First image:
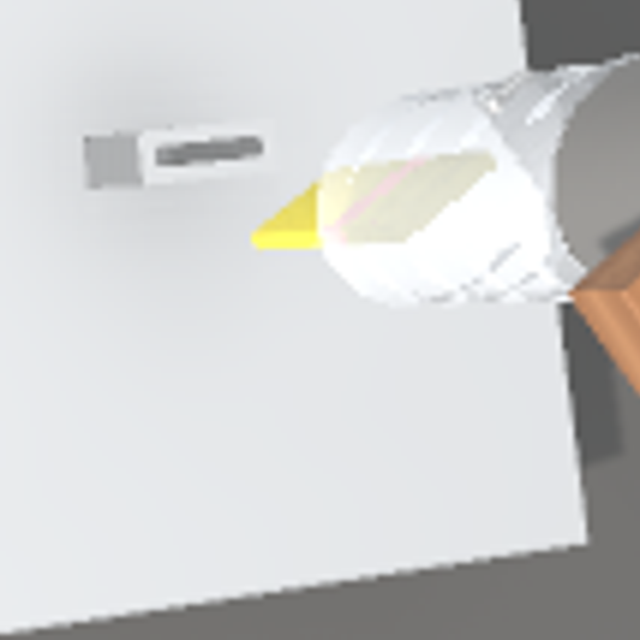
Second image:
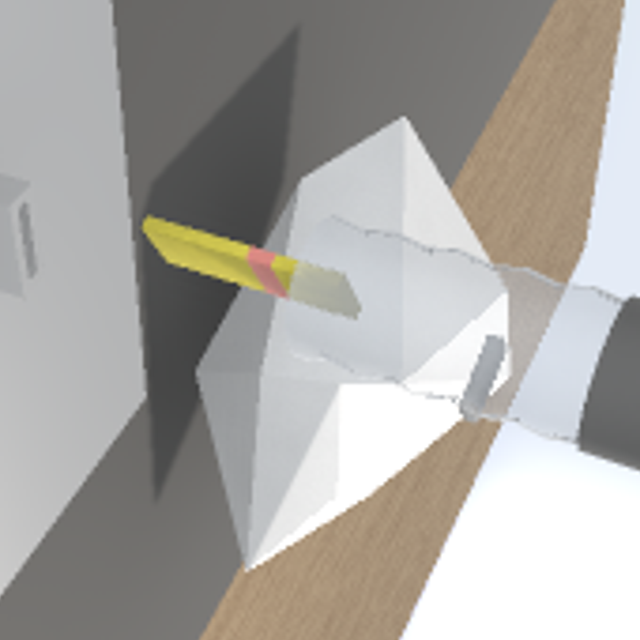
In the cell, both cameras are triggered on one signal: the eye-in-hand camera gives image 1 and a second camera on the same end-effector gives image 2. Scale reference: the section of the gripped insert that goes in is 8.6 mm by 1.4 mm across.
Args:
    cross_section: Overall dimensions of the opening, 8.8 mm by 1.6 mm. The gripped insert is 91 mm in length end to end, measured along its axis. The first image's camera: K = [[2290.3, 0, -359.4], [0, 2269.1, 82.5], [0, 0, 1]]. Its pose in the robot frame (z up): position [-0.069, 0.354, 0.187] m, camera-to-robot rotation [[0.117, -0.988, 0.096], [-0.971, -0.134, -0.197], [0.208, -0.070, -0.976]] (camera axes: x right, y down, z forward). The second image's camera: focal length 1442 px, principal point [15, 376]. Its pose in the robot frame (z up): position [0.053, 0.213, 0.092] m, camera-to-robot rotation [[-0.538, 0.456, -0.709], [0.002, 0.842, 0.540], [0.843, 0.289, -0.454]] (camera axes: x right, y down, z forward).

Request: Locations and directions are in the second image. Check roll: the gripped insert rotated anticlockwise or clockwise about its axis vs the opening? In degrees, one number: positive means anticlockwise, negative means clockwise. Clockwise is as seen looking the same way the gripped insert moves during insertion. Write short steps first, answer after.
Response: Across its tip, its midline runs from [154, 245] to [160, 233]
Matched to the opening, that would run from [153, 243] to [160, 235]
So it's rolled about 30° anticlockwise
Final answer: 30
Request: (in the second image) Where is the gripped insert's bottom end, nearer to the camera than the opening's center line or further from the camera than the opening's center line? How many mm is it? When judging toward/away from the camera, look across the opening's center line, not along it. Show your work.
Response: The second image: tip at [157, 239], opening at [28, 241]
The first image: tip at [295, 209], opening at [208, 151]
Let g be the gap along the axis, d the offset away from the second image's camera, and s the offset downward in the second image
s ≈ -3.6 mm
In the second image it looks 11.6 mm out along the axis: 0.88 g + 0.47 d + 0.01 s = 11.6
In the first image it looks 5.5 mm out along the axis: 0.44 g - 0.61 d - 0.66 s = 5.5
Solving: g = 11.5 mm, d = 3.2 mm
Final answer: 3.2 mm further
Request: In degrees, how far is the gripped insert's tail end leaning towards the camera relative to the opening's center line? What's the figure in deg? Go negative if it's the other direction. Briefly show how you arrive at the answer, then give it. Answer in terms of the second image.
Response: If it were straight, the gripped insert would be seen about 67° from end-on
It's seen about 65° from end-on
Its tail end leans 67 - 65 = 2° nearer to the camera, so its tip points further from the camera
Final answer: 2
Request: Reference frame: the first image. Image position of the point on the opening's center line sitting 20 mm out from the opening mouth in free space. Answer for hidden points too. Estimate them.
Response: [342, 139]
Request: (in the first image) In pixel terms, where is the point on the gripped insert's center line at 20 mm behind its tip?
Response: [450, 194]
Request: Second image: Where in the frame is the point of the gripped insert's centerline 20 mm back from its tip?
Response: [356, 299]
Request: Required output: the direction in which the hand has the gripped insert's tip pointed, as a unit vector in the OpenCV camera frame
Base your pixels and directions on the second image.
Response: [-0.83, -0.31, 0.47]
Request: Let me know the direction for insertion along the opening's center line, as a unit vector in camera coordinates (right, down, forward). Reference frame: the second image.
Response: [-0.84, -0.29, 0.45]
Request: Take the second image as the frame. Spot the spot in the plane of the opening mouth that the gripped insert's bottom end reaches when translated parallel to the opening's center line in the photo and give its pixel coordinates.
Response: [52, 210]
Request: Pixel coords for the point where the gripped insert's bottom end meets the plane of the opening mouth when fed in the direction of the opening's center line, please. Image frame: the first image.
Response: [221, 211]
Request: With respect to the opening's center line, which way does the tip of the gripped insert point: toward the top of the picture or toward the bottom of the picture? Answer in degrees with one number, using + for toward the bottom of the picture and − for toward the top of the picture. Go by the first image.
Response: 2
